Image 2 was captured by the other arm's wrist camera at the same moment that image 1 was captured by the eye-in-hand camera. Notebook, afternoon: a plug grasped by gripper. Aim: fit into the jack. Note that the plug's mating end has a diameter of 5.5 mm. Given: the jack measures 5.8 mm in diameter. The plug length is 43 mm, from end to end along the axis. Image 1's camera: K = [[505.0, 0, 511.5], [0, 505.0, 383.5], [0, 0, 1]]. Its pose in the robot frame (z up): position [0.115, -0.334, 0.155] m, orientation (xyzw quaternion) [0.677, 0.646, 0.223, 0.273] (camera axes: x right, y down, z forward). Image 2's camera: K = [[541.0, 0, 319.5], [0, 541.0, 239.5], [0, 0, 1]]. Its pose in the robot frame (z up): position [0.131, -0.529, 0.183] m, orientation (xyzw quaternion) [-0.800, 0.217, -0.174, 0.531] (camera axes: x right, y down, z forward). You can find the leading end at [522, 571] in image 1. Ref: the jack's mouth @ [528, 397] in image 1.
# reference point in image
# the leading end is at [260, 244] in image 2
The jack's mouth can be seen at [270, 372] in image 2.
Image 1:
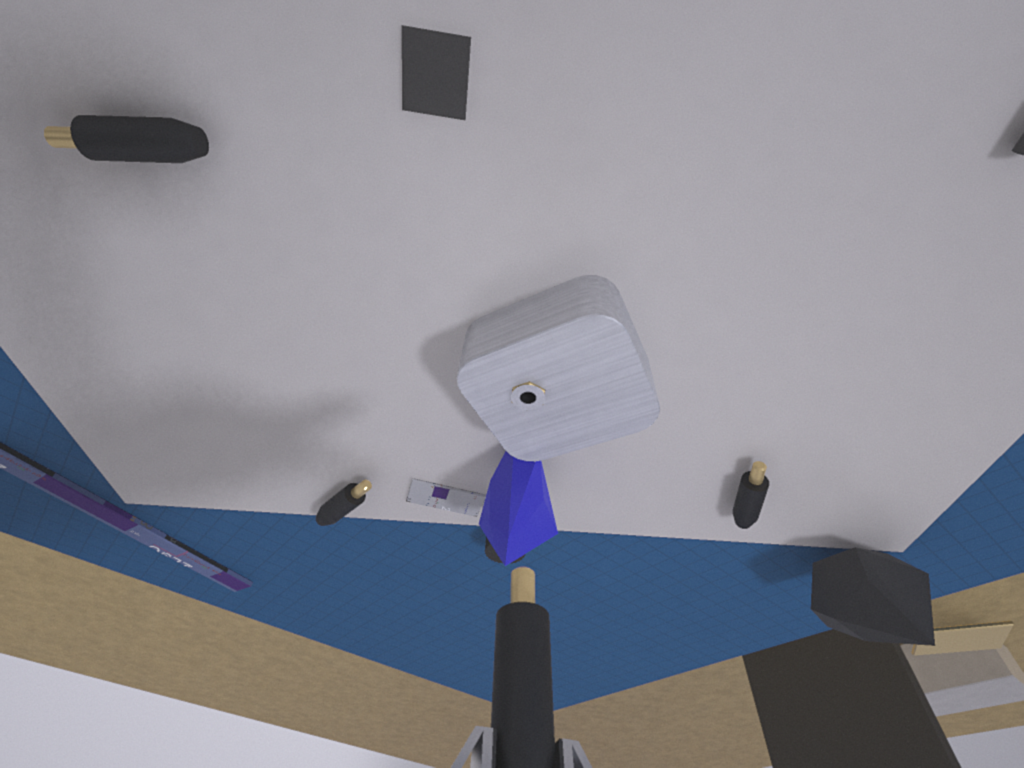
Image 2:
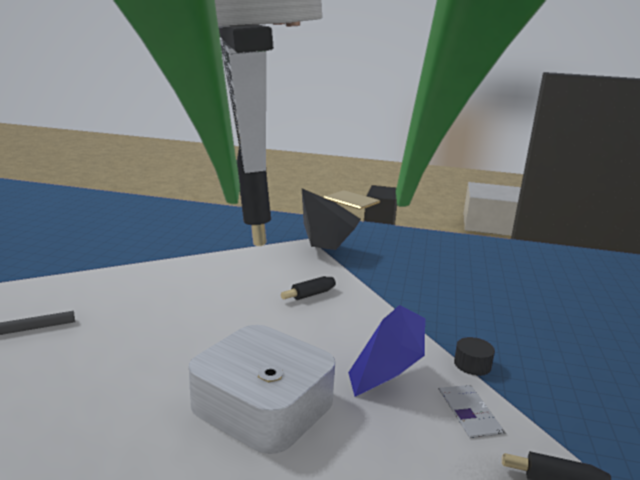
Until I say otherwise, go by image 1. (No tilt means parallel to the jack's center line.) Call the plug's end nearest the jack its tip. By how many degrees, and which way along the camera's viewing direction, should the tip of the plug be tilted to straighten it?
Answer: 6° toward the camera
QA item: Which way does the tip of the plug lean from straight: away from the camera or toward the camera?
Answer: The tip leans 6° away from the camera.
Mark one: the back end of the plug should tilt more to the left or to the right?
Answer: left
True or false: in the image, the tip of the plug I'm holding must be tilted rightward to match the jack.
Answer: True
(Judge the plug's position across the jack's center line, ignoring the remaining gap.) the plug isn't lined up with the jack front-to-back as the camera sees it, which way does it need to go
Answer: back, away from the camera
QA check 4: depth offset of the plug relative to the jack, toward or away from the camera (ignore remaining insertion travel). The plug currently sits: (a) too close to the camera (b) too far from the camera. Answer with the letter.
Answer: a
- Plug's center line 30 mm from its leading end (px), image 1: [522, 715]
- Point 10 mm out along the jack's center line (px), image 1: [527, 418]
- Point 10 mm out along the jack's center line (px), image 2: [270, 354]
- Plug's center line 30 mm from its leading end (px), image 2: [252, 175]
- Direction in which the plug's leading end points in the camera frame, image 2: [0.06, 0.92, 0.39]
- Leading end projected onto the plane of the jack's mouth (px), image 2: [259, 374]
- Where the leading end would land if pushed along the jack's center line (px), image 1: [529, 385]
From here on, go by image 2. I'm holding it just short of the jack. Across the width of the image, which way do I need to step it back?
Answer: To the right.
